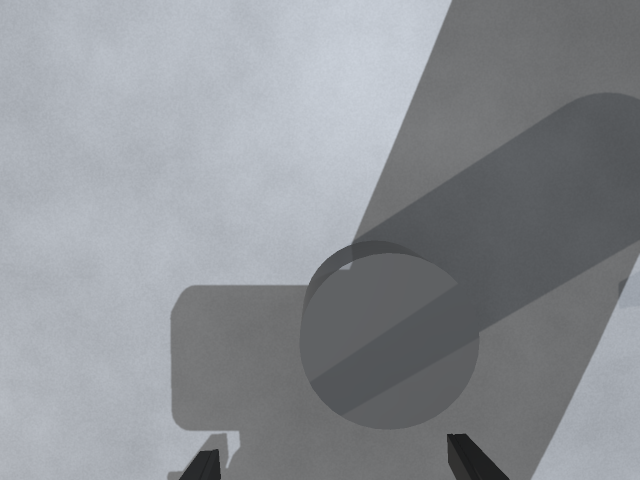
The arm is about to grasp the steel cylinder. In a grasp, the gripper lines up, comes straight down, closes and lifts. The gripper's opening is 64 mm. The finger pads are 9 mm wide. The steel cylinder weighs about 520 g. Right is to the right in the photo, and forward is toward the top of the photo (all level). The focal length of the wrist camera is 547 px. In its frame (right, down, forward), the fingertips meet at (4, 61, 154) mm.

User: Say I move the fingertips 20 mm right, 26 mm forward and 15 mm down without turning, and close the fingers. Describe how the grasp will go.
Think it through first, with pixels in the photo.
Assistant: Open fingertips: (294, 357) and (503, 343)
Their height above the table: 16 mm
Way in: clear.
The fingers overlap it by 21 mm from their tips.
Width at the pads: 46 mm
Once gripped, the pads press on it about 15° from head-on.
Weight: about 520 g
Center of mass: (381, 325), 9 mm horizontally from the middle of where it's gripped
The pads can hold that.
Answer: It's held firmly, and lifts cleanly.

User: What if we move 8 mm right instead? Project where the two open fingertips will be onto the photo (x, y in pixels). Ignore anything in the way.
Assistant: (247, 463) and (474, 448)

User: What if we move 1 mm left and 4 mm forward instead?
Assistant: (215, 448) and (443, 433)

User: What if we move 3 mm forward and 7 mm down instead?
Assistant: (224, 441) and (441, 427)

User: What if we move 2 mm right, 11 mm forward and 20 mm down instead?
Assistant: (236, 398) and (437, 384)
